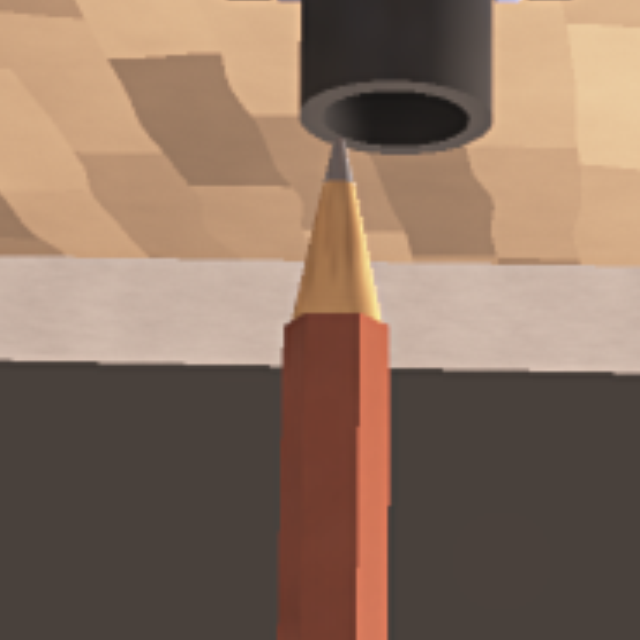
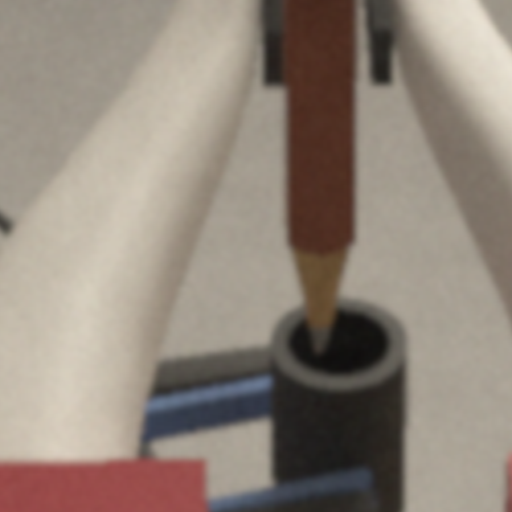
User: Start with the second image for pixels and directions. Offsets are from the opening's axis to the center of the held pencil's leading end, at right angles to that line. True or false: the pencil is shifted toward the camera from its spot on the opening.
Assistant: True
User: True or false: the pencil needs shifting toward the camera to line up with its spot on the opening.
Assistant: False
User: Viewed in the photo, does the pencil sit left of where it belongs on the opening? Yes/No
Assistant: Yes
